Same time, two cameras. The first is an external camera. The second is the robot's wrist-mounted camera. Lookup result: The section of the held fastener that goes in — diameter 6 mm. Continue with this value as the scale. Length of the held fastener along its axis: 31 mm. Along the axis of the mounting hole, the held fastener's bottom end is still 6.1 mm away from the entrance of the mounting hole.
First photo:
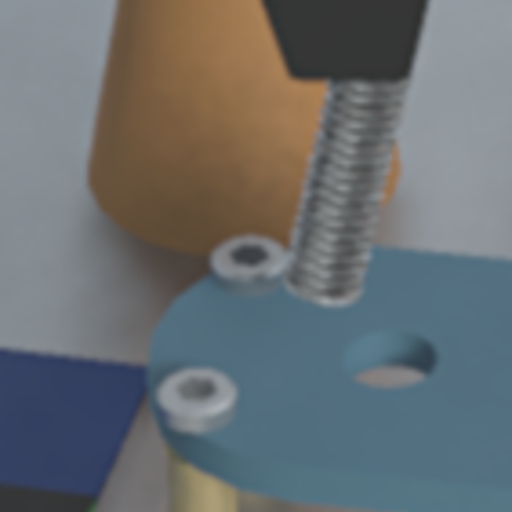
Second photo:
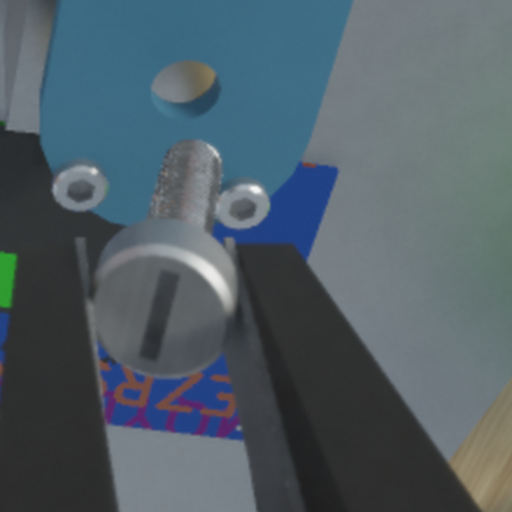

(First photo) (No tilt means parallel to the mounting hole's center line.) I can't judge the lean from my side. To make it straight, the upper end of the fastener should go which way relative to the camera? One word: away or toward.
toward
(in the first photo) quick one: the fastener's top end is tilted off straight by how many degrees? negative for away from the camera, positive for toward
-13°
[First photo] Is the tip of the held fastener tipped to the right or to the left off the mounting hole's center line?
Left
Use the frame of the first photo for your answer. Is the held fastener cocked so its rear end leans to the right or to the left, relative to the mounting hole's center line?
Right
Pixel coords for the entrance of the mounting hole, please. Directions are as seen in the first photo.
x=390, y=358
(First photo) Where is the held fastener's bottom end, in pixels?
x=320, y=290
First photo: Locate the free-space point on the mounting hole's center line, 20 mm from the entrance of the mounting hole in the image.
x=384, y=129
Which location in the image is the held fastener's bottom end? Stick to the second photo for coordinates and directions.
x=192, y=165
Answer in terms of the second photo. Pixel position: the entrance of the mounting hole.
x=185, y=90
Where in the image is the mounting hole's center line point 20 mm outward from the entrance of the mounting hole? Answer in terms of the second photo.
x=217, y=210
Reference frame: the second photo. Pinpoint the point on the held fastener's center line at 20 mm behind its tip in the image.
x=173, y=252
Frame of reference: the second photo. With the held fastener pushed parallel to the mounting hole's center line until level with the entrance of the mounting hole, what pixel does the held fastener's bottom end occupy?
x=184, y=131
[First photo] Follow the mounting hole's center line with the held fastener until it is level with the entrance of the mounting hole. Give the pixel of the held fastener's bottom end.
x=322, y=358
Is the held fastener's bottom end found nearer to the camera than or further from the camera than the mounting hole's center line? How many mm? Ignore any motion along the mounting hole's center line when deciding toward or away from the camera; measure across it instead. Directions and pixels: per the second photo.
Further, 5 mm
